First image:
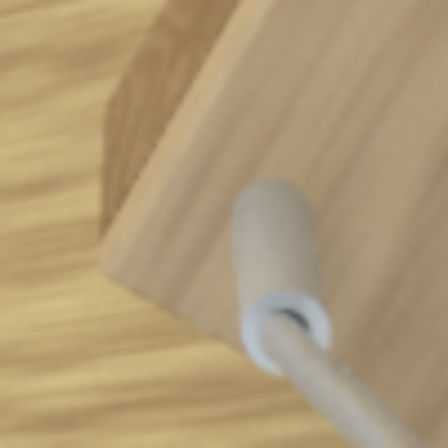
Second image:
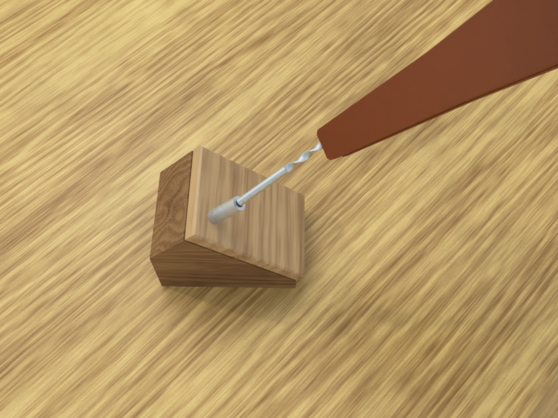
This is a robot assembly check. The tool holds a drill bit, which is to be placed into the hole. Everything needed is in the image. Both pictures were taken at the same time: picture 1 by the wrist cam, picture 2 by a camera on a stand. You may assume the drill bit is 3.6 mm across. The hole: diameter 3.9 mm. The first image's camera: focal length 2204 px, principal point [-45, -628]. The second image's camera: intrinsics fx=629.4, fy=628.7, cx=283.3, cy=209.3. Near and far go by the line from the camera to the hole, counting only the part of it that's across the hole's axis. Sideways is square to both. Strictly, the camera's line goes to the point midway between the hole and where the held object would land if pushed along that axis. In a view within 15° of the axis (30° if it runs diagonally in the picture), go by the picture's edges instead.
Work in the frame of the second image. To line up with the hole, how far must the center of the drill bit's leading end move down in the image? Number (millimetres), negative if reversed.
0.3
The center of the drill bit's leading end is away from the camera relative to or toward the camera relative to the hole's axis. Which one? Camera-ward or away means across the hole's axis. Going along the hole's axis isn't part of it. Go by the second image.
toward
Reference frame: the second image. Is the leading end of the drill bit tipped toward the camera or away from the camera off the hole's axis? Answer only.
toward
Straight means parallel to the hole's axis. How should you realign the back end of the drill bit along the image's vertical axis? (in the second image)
Tilt it down
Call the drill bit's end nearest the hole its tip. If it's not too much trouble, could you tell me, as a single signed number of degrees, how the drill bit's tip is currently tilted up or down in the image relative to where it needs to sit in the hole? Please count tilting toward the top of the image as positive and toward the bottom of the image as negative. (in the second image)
-6°
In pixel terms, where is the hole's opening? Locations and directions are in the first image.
[285, 332]
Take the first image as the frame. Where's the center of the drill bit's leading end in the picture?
[276, 334]
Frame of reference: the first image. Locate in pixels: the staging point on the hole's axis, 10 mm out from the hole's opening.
[294, 403]
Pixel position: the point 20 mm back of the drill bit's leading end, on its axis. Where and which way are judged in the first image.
[376, 432]
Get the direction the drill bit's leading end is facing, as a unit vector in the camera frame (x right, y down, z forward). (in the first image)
[-0.20, 0.09, 0.98]
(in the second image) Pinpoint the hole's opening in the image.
[239, 203]
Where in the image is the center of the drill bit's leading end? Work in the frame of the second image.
[238, 202]
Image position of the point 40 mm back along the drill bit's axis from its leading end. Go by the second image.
[309, 153]
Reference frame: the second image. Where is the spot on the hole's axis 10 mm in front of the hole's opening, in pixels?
[253, 195]
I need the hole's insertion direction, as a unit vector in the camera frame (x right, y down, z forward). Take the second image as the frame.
[-0.68, 0.34, 0.65]
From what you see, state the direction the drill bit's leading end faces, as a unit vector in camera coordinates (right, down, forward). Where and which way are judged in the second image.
[-0.77, 0.52, 0.38]
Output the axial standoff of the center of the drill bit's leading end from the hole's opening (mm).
0.6 mm
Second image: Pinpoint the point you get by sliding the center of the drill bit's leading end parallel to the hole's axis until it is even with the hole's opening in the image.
[238, 203]
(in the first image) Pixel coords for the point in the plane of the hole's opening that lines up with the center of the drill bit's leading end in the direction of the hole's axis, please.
[276, 330]
